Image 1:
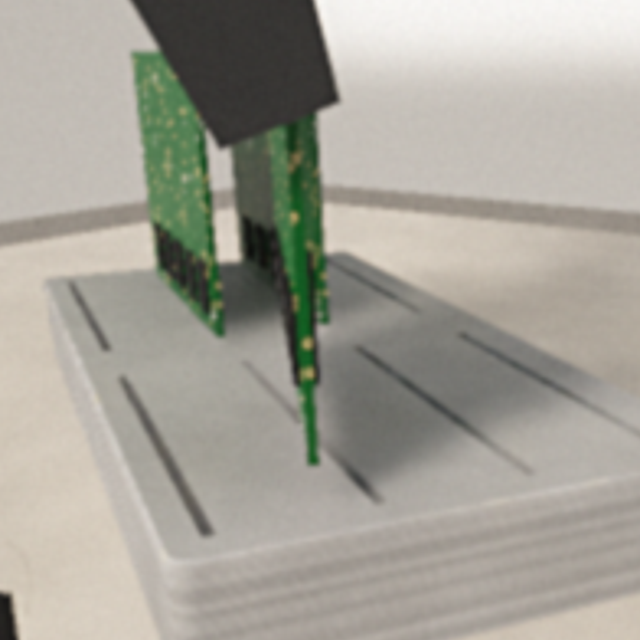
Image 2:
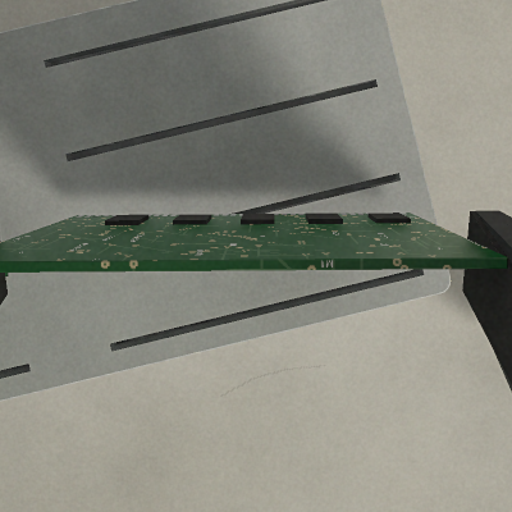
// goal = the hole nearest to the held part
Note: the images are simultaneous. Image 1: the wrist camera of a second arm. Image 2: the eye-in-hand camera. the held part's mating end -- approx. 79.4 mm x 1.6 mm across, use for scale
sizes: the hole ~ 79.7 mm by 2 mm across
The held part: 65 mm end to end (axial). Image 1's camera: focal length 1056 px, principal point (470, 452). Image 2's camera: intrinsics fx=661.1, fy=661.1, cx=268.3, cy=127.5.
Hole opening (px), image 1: (300, 418)
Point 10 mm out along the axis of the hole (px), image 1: (296, 362)
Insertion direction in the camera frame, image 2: [0.00, 0.03, 1.00]
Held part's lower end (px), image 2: (243, 217)
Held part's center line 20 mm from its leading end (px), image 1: (289, 263)
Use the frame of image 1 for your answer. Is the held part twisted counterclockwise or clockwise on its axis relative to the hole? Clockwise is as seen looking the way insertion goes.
Clockwise
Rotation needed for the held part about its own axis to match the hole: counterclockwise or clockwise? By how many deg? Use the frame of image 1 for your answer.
13° counterclockwise
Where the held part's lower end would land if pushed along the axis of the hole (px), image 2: (244, 214)
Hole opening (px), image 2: (244, 214)
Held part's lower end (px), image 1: (297, 381)
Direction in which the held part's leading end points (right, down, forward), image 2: [0.00, 0.03, 1.00]
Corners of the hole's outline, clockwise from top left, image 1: (241, 363), (250, 361), (384, 498), (371, 501)
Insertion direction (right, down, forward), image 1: [0.01, 0.93, 0.36]
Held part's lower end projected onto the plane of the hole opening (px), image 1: (300, 418)
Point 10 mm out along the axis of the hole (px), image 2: (243, 218)
